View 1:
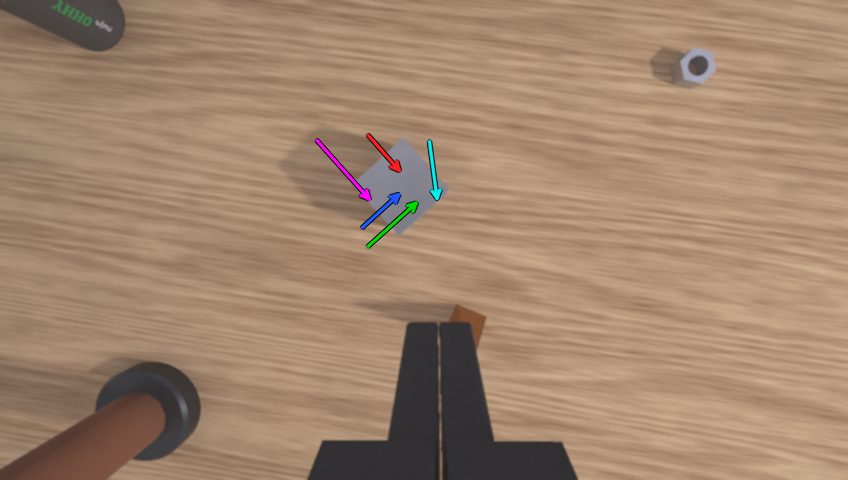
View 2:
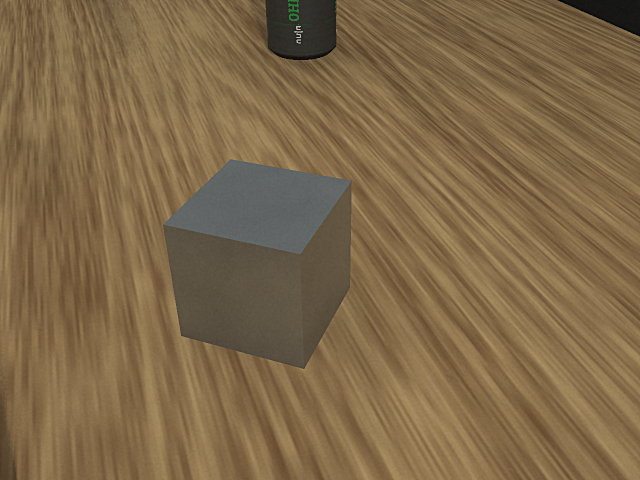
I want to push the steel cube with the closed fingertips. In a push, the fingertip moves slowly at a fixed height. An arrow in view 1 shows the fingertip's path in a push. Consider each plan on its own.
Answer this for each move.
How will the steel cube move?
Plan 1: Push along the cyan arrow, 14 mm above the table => It slides, and turns clockwise by about 25° (seen from above).
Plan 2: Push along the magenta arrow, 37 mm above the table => It slides, and turns counterclockwise by about 30° (seen from above).
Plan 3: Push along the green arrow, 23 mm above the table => It slides, and turns counterclockwise by about 40° (seen from above).
